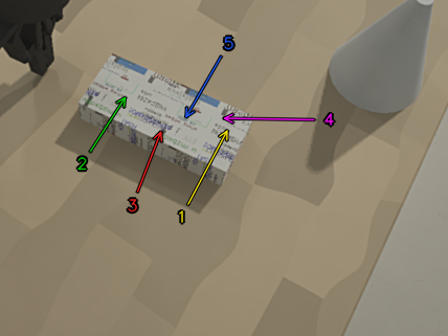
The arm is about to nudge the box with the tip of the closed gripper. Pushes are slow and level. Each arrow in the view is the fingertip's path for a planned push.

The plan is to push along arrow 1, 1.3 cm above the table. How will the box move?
It slides, and turns counterclockwise by about 35° (seen from above).
